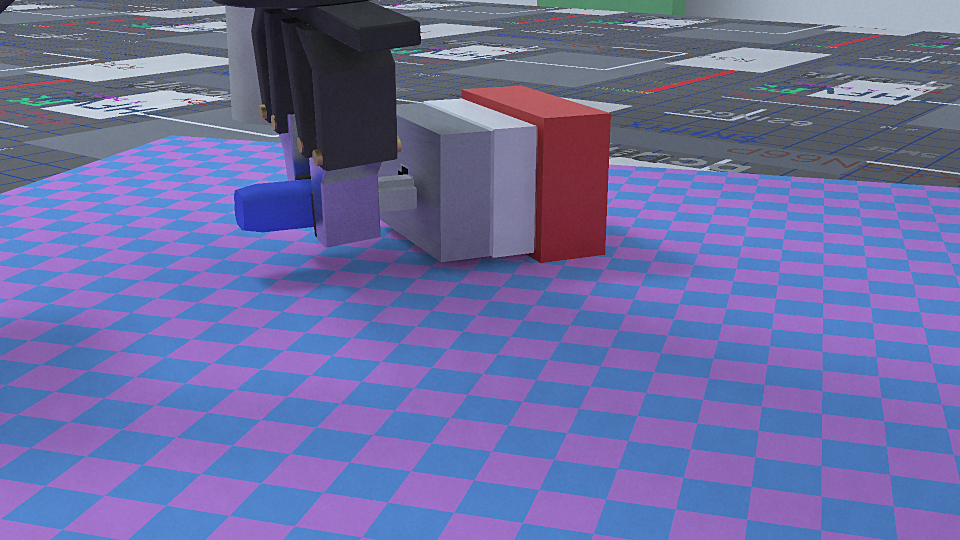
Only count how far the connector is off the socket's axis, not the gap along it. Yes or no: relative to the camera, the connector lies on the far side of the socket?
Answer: No

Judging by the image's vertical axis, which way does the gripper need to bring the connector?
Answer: Up

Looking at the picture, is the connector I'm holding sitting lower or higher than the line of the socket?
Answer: lower
